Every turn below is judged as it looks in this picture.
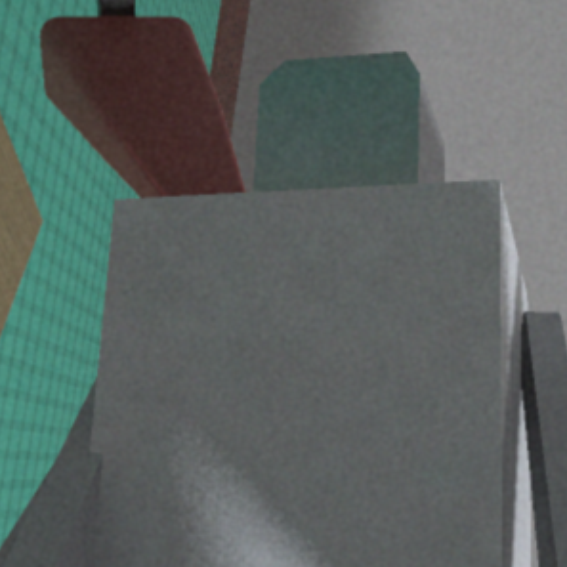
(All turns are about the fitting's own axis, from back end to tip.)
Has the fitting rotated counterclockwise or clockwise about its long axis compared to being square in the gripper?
Counterclockwise
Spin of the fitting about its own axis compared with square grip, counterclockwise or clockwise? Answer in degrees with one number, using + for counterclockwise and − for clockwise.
9.3
